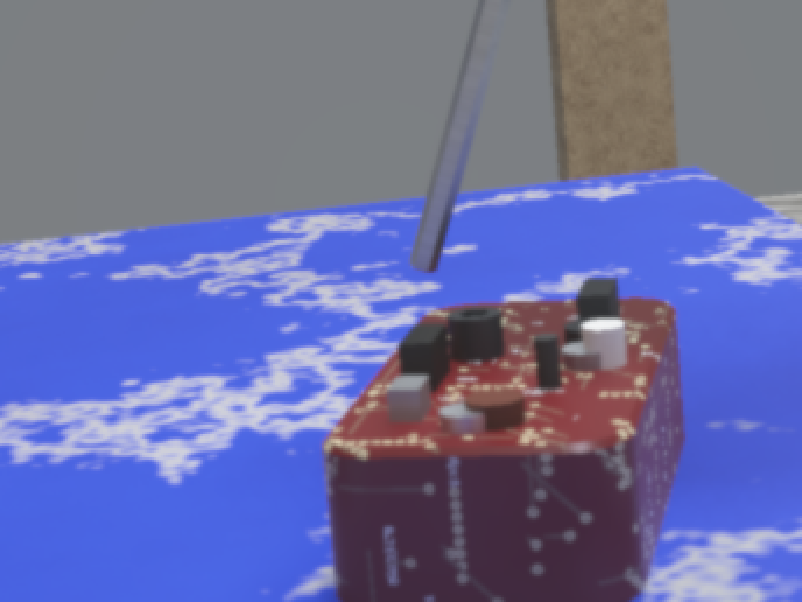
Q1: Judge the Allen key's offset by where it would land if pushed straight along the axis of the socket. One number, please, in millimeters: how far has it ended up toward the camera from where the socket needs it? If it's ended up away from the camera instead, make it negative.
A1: -4 mm
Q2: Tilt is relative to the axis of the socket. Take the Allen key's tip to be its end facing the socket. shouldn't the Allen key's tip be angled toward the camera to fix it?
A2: yes
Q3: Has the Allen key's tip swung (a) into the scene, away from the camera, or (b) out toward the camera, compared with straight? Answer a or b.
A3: a
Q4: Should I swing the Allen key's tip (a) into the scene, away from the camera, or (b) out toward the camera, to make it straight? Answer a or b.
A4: b
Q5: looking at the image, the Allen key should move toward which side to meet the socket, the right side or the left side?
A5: the right side
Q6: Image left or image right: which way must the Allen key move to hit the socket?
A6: Image right
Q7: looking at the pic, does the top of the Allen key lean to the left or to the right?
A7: right
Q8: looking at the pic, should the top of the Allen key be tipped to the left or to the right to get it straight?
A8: left
